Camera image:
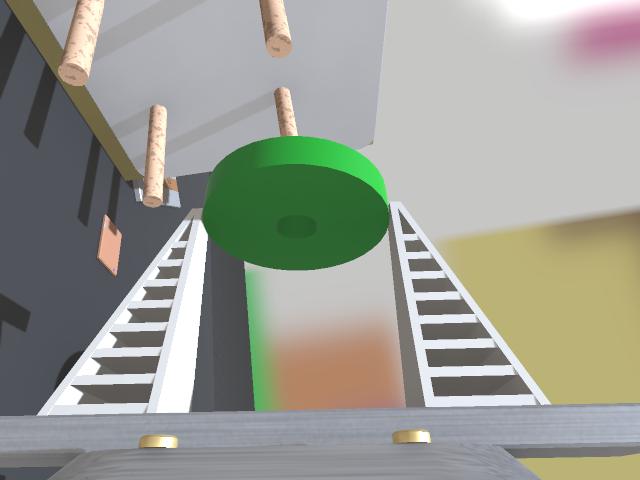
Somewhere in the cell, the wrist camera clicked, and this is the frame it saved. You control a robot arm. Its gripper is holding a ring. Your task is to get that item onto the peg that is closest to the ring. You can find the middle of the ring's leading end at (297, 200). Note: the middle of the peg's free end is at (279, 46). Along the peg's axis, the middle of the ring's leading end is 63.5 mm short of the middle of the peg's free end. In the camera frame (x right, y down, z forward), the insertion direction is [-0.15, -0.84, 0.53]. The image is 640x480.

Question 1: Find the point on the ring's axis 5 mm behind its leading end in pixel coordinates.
(296, 217)
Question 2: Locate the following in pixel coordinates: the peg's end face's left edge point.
(266, 48)
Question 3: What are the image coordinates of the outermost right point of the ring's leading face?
(385, 195)
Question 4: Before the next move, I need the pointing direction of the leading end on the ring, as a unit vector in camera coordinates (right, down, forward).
[-0.01, -0.85, 0.53]
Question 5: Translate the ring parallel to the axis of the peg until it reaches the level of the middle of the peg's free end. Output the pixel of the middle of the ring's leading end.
(271, 46)
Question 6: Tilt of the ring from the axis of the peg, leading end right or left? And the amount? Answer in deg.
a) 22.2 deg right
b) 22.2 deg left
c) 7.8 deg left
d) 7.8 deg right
d
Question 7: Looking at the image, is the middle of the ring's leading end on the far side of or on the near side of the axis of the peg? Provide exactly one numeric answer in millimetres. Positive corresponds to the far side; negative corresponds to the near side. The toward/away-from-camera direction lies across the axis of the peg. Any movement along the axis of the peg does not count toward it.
-0.5
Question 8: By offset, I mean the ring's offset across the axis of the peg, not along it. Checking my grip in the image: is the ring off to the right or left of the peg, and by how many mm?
Left, 2.4 mm
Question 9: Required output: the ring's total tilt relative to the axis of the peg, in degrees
7.8 deg
